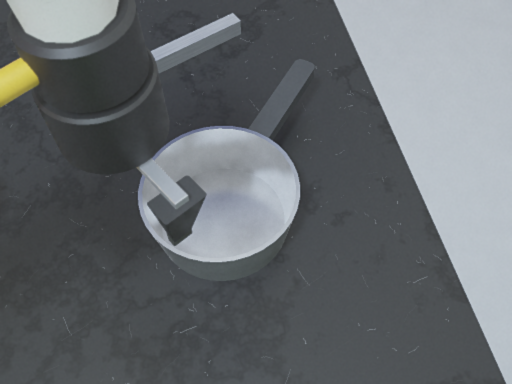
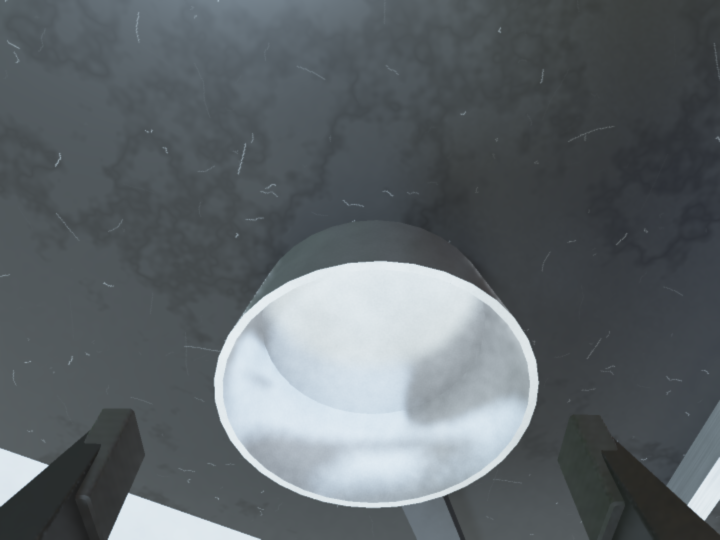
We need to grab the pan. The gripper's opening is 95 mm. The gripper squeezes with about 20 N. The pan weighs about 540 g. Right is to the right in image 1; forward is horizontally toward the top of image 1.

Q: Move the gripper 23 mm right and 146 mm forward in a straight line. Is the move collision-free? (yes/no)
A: yes
